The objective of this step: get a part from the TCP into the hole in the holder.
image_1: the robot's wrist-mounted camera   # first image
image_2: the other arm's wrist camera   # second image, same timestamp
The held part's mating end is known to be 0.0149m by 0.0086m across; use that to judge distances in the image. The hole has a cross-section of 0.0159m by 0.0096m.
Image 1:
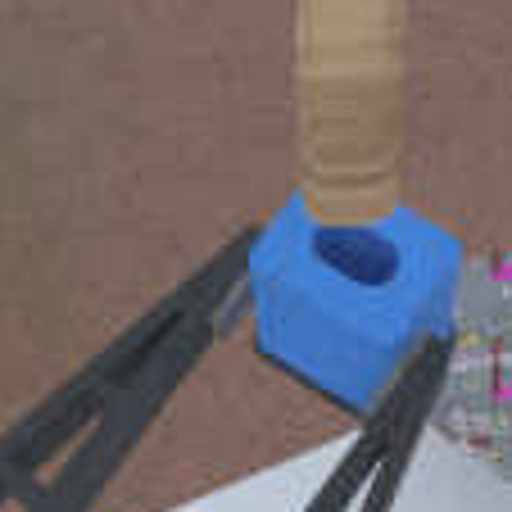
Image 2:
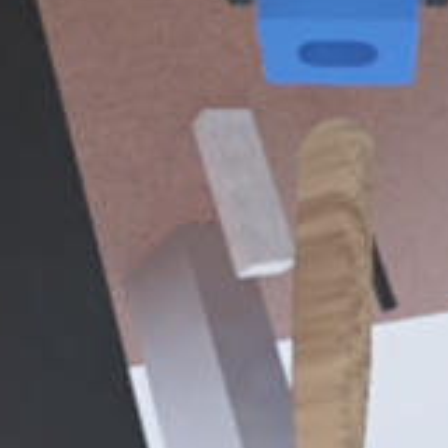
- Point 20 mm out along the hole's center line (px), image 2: [335, 148]
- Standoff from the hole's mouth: 16.4 mm
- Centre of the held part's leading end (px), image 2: [335, 126]
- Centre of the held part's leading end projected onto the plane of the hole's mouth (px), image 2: [337, 49]
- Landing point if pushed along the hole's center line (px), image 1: [350, 258]
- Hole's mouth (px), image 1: [355, 250]
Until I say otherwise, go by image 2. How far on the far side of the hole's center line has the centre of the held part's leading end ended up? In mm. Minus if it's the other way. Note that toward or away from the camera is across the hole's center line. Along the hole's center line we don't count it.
-1.7
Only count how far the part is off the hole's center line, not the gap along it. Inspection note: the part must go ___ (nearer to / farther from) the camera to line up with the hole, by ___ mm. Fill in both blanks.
Farther from, 1.7 mm
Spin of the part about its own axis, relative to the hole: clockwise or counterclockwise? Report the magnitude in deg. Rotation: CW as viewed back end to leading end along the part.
Counterclockwise, 37 degrees
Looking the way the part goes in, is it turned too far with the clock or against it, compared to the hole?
Against it
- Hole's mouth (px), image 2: [337, 54]
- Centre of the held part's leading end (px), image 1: [350, 211]
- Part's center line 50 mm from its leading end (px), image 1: [350, 25]
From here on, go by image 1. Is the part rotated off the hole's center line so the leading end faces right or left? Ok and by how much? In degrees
0 degrees
